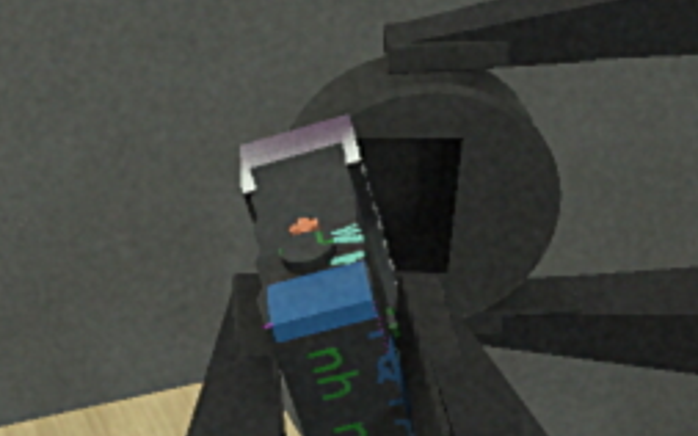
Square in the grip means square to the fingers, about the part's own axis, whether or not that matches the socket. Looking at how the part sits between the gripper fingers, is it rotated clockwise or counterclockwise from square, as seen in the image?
Counterclockwise
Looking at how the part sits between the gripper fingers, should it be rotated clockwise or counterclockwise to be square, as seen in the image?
Clockwise
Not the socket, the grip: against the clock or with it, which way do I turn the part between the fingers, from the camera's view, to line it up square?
with
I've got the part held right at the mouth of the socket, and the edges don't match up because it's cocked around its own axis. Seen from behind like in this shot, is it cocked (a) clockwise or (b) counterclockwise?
b
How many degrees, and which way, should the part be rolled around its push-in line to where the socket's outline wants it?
18° clockwise.
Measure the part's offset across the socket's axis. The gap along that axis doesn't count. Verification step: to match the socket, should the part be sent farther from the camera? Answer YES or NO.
YES
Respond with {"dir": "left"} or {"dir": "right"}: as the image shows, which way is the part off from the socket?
{"dir": "left"}
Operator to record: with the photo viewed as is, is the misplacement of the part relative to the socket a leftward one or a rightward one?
Leftward
